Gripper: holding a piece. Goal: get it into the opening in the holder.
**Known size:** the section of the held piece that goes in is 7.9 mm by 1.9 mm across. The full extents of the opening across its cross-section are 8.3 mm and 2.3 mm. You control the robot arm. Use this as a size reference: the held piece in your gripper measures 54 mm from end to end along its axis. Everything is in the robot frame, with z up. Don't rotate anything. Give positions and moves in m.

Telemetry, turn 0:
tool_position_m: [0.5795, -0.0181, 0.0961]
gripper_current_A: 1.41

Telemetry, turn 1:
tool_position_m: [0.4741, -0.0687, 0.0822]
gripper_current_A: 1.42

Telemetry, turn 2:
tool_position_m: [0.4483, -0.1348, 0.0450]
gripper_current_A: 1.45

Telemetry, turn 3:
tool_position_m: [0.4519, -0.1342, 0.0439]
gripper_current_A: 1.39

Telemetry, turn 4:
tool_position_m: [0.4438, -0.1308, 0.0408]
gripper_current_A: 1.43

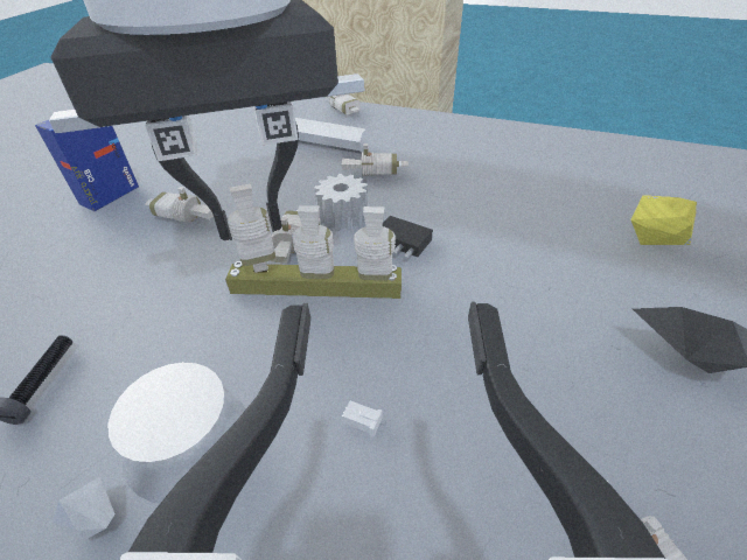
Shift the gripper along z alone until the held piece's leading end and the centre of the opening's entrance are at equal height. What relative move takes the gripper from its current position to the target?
[0.0000, 0.0000, -0.0015]

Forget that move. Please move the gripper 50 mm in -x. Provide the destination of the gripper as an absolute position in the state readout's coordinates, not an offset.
[0.3938, -0.1308, 0.0408]

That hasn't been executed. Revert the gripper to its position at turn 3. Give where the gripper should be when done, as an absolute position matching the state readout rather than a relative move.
[0.4519, -0.1342, 0.0439]
